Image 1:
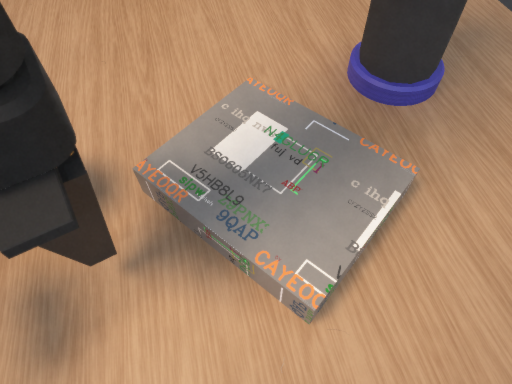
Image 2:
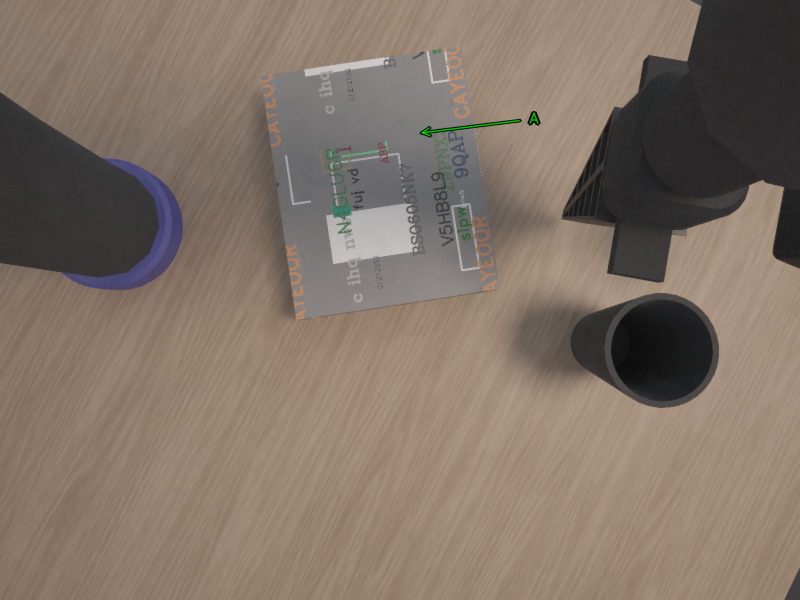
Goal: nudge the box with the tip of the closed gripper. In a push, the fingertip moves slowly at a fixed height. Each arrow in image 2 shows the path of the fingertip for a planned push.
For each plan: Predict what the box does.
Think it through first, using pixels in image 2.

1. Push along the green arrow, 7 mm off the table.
Center of mass: (380, 187)
Path: (520, 120) to (421, 132)
Looking along the push, its line passes 37 mm right of the center of mass.
Pushing on the right turns it counterclockwise.
Answer: It slides, and turns counterclockwise by about 15° (seen from above).
